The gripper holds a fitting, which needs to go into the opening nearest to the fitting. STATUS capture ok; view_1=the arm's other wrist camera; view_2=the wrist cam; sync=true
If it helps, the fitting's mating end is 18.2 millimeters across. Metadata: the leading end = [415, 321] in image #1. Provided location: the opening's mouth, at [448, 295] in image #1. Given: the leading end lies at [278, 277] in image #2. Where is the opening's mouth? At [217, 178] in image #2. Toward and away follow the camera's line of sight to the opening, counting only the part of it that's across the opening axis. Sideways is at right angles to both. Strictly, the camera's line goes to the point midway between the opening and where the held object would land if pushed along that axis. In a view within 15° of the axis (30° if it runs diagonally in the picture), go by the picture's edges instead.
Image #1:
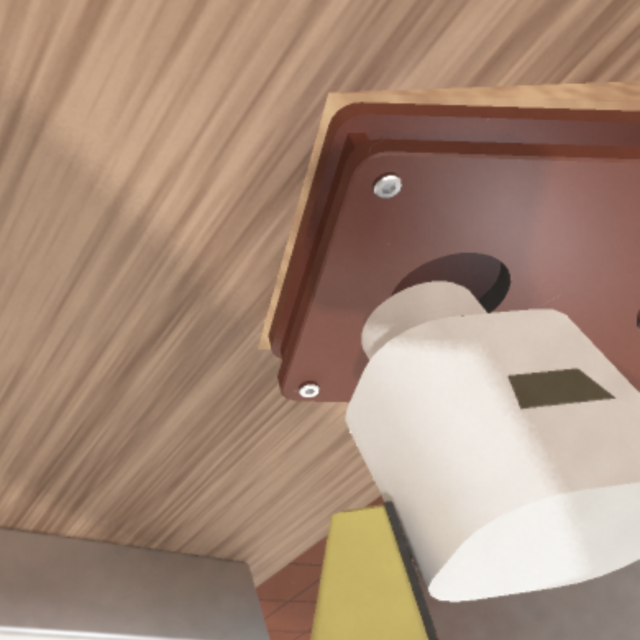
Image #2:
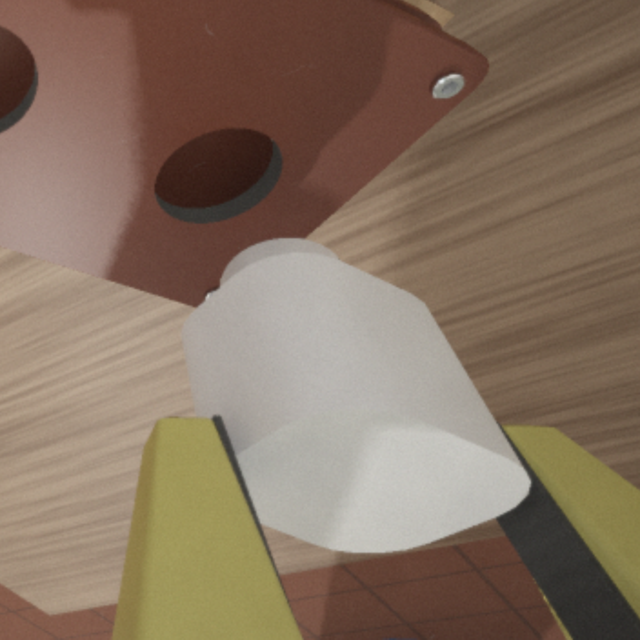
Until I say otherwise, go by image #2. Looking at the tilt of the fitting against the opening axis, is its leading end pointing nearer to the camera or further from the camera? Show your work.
If it were straight, the fitting would be seen about 54° from end-on
It's seen about 47° from end-on
Its tail end leans 54 - 47 = 7° nearer to the camera, so its leading end points further from the camera
Answer: further

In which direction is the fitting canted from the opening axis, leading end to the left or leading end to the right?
right

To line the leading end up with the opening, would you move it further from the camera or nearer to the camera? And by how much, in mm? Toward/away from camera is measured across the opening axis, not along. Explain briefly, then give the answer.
Image #2: leading end at [278, 277], opening at [217, 178]
Image #1: leading end at [415, 321], opening at [448, 295]
Let g be the gap along the axis, d the offset away from image #2's camera, and s the offset to the right in image #2
s ≈ 1.2 mm
In image #2 it looks 18.8 mm out along the axis: 0.7 g + 0.71 d - 0.01 s = 18.8
In image #1 it looks 1.7 mm out along the axis: 0.78 g - 0.59 d + 0.22 s = 1.7
Solving: g = 12.5 mm, d = 14.1 mm
Answer: 14.1 mm nearer
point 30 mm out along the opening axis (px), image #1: [526, 441]
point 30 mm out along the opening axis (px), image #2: [291, 319]
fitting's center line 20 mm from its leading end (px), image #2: [316, 377]
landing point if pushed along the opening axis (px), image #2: [250, 225]
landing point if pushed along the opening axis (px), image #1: [390, 267]
